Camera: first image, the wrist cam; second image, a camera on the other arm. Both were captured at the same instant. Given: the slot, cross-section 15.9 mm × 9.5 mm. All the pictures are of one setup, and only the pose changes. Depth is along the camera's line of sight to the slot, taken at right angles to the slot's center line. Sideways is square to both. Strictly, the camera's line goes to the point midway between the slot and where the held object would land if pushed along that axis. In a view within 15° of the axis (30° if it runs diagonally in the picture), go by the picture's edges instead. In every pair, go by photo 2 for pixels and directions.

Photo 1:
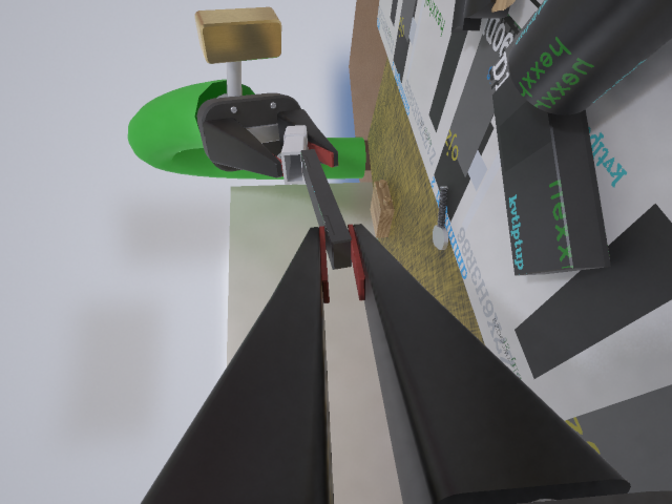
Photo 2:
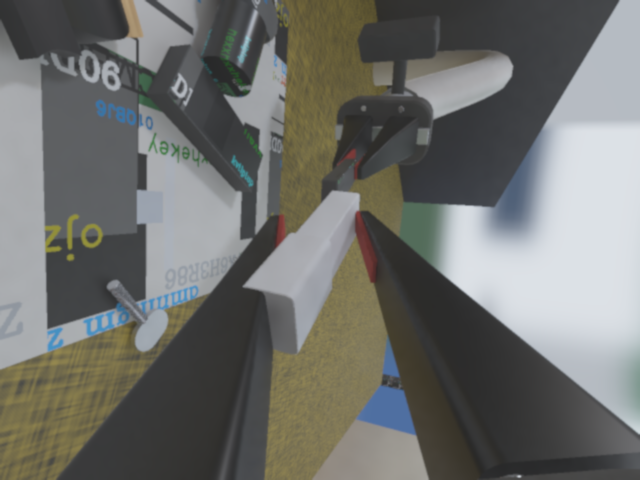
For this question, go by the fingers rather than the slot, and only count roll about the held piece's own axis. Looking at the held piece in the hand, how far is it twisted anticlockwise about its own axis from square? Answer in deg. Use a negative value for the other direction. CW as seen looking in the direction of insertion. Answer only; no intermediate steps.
-1

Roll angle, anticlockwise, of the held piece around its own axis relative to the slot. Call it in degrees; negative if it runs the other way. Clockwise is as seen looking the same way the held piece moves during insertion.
0
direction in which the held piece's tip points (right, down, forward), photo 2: [-0.20, 0.34, -0.92]
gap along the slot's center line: 4.6 mm

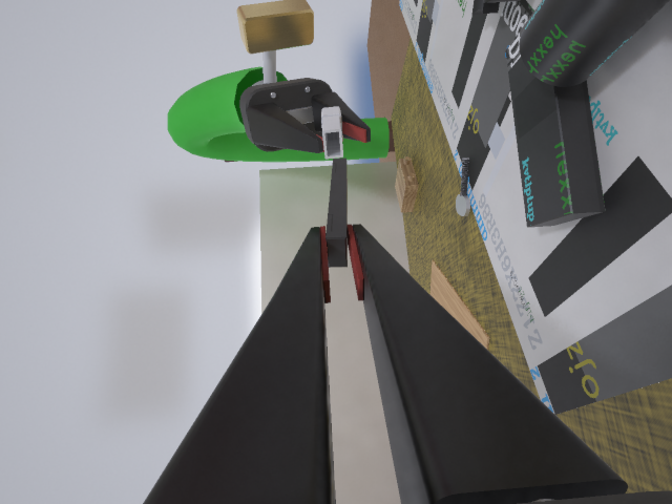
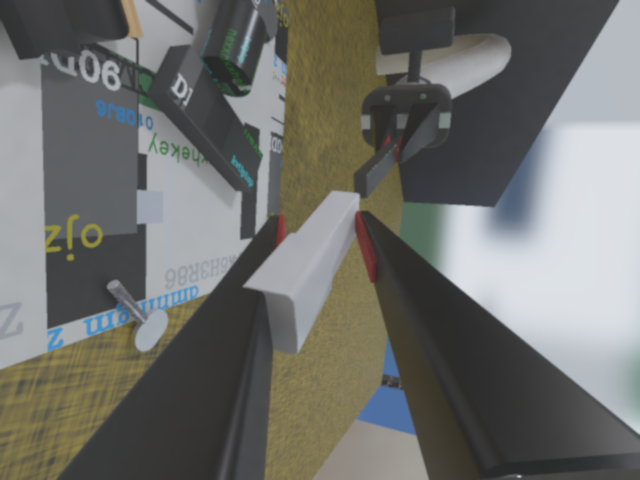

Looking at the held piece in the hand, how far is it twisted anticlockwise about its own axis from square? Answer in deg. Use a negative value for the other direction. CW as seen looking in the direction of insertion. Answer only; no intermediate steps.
0

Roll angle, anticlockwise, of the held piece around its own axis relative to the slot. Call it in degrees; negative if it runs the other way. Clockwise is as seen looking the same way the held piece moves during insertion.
-3
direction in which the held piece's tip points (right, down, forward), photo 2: [-0.39, 0.44, -0.81]
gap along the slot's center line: 41.8 mm

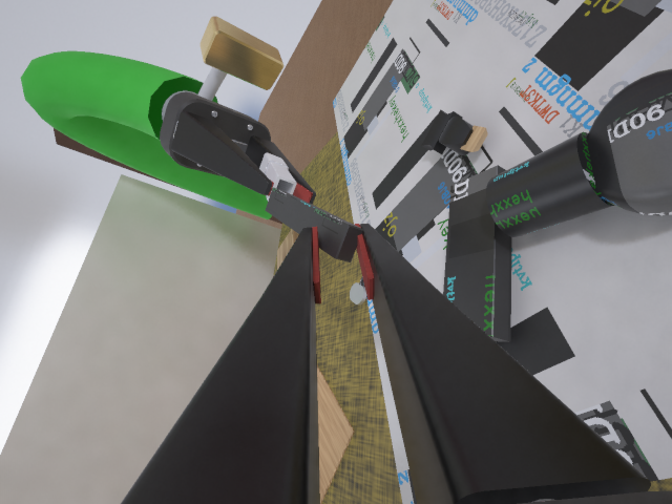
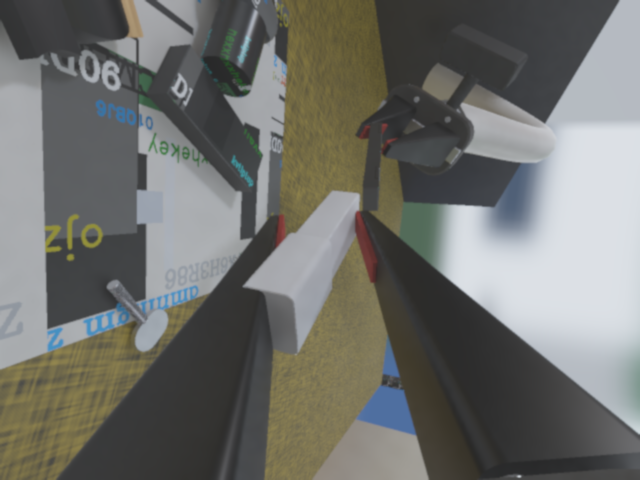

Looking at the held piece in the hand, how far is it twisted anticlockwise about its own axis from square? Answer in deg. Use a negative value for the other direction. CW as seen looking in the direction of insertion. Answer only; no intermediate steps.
-27

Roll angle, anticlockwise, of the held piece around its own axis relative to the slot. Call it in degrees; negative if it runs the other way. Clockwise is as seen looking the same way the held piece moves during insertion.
-1
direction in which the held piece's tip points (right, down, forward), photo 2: [-0.16, 0.63, -0.76]
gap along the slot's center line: 20.2 mm

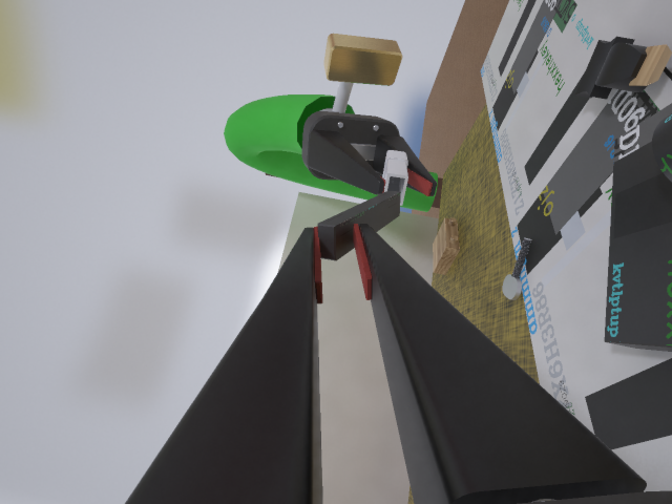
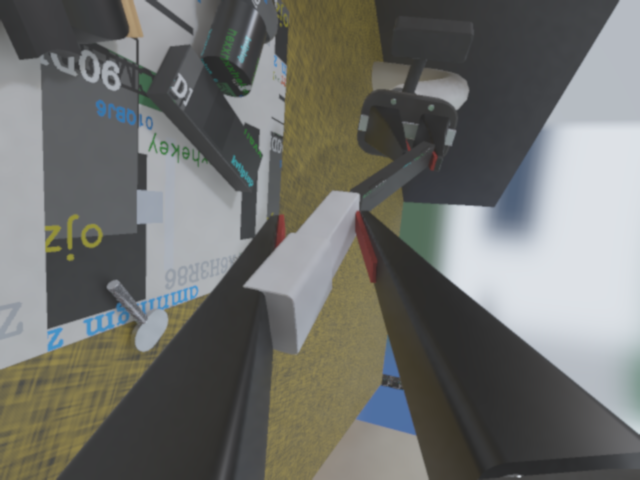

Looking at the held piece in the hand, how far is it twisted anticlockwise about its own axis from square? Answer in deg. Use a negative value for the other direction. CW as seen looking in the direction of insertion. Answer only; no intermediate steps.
-3

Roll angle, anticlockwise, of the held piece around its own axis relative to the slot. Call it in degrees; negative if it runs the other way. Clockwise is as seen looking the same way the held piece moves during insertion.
9
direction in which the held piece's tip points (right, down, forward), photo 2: [-0.63, 0.47, -0.62]
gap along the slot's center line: 15.9 mm

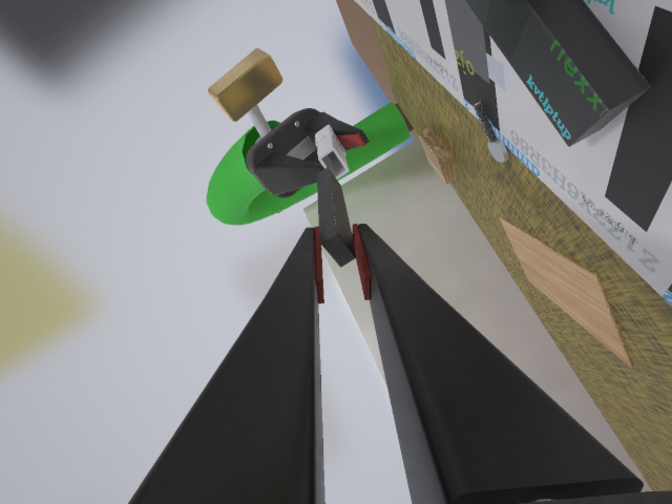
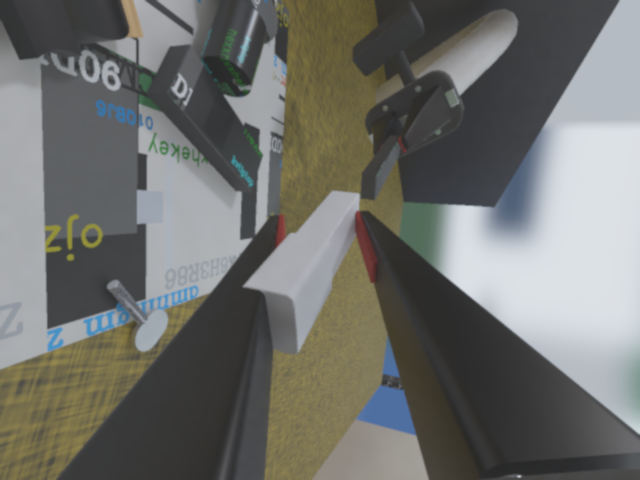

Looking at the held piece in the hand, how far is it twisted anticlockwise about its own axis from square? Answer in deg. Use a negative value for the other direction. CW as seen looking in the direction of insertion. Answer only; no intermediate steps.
32

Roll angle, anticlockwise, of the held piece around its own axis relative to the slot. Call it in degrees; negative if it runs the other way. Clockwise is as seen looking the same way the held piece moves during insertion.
1
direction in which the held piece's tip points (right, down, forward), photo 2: [-0.34, 0.48, -0.81]
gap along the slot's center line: 28.5 mm
